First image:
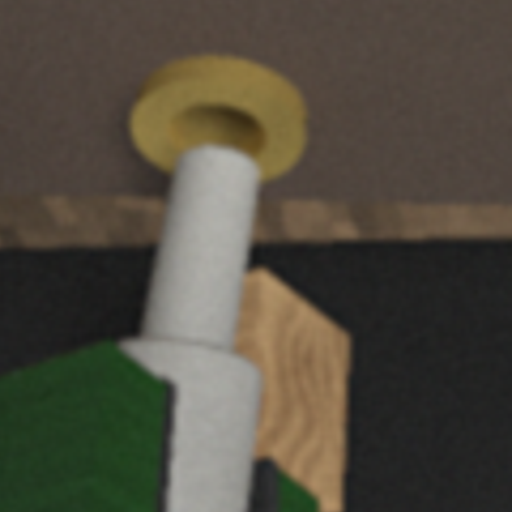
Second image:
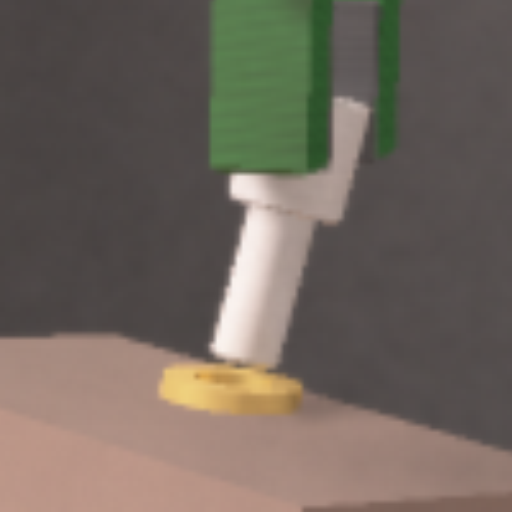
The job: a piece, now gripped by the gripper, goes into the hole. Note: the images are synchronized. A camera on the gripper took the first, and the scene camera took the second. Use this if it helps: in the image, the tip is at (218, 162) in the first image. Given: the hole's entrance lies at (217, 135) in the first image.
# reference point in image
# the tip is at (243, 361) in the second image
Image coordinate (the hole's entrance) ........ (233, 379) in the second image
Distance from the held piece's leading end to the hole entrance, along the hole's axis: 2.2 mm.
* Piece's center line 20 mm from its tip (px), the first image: (185, 355)
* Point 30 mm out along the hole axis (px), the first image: (173, 419)
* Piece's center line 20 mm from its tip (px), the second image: (282, 215)
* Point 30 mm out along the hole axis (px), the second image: (260, 154)
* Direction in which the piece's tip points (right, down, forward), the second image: [-0.22, 0.96, 0.18]
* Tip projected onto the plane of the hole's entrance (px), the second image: (241, 378)
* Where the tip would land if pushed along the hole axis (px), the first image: (221, 145)

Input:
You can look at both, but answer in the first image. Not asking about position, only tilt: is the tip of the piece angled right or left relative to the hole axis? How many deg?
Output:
Right, 1°

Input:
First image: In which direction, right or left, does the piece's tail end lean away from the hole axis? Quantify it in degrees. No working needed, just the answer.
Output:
Left, 1°

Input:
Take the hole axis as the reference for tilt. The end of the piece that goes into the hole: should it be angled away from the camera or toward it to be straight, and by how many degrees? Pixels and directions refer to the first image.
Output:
Away from the camera, 9°

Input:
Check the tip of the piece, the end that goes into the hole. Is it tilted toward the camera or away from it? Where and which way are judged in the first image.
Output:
Toward the camera
